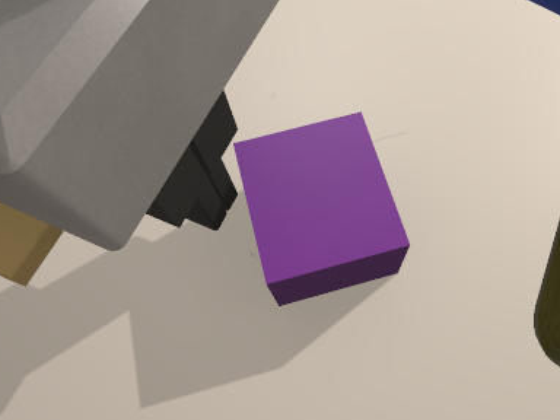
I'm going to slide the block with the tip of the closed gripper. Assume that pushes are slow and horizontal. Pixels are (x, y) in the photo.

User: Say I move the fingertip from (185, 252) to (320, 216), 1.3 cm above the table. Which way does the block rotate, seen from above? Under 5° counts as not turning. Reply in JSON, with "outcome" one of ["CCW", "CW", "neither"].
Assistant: {"outcome": "neither"}
